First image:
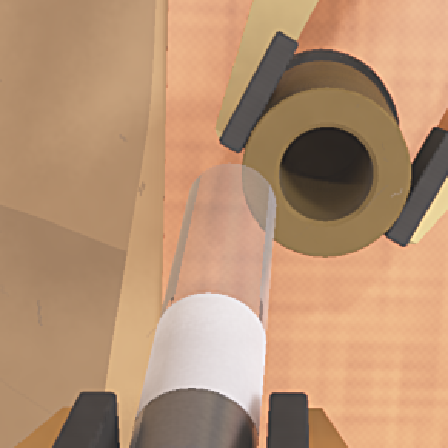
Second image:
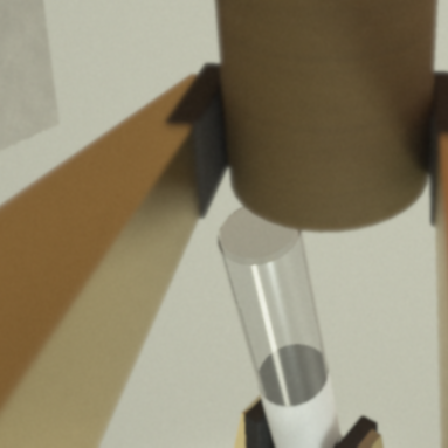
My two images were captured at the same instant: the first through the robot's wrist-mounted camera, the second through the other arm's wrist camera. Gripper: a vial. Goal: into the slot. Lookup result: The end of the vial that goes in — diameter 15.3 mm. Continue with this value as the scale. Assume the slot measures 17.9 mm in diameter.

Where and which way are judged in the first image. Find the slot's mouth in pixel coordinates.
(326, 175)

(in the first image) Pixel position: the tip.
(232, 202)

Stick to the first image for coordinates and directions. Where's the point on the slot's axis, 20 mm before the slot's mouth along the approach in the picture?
(329, 200)

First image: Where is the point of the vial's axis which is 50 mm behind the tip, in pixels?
(208, 357)

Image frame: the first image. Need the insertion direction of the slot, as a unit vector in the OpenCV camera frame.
[0.02, -0.40, 0.92]

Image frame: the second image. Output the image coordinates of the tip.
(258, 229)

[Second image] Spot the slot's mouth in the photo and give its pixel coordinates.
(330, 172)

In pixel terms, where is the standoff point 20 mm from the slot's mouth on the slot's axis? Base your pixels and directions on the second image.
(331, 269)

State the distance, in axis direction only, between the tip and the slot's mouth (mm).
19 mm

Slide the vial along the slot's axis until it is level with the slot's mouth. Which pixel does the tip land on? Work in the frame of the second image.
(252, 141)

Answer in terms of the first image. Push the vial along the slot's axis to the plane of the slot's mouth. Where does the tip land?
(237, 179)

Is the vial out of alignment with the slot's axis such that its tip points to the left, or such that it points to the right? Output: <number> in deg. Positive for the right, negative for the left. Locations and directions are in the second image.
-6

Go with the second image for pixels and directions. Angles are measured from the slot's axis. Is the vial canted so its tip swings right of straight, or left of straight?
Left

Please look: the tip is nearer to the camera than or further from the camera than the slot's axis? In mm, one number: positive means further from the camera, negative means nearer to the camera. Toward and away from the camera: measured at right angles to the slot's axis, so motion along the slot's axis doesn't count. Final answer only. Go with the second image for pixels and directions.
11

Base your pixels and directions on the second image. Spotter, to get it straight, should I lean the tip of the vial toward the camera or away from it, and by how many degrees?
Away from the camera, 9°

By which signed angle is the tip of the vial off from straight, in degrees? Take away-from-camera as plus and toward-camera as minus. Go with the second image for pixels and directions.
-9°

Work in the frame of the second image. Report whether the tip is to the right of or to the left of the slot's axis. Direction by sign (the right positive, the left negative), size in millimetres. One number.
-13
